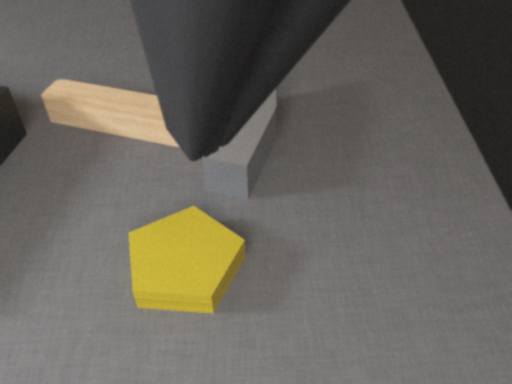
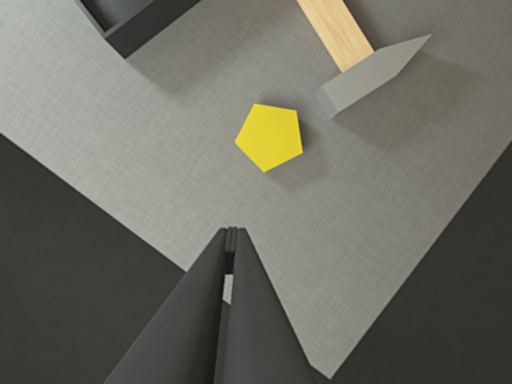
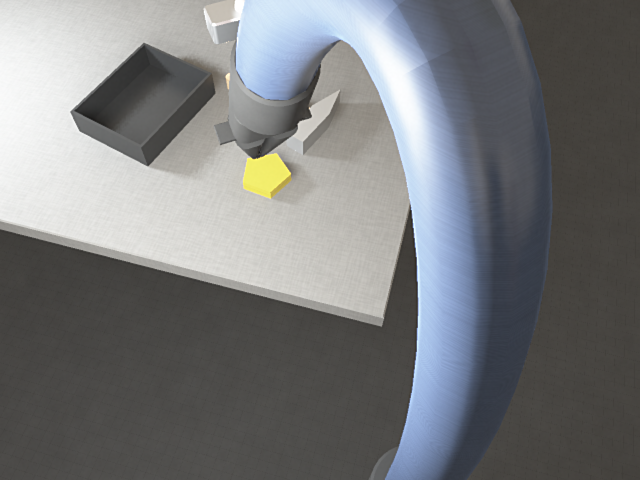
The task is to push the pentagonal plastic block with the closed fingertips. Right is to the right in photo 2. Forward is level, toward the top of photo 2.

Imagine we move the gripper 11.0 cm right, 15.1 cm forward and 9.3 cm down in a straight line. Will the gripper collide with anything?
No
